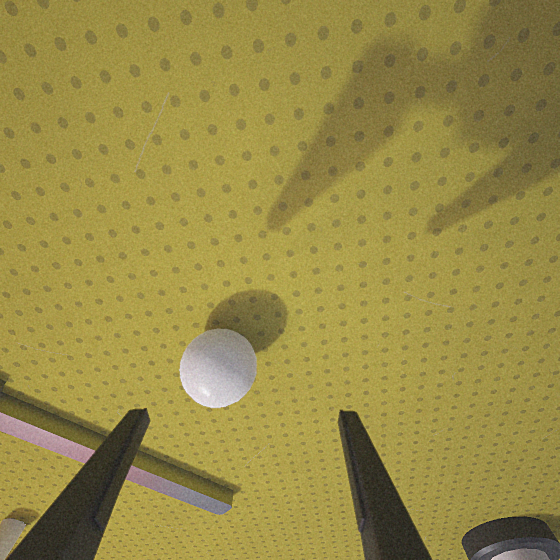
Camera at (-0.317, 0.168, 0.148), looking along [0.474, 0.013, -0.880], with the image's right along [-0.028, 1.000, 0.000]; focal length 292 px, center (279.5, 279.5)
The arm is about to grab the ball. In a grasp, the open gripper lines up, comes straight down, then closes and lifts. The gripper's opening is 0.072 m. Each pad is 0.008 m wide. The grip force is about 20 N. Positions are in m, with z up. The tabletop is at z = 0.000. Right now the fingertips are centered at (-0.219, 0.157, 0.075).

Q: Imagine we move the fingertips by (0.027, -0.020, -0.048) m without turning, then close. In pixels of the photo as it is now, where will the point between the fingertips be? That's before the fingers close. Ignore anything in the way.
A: (218, 370)

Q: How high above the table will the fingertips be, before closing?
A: 0.026 m

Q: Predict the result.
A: It's held firmly, and lifts cleanly.
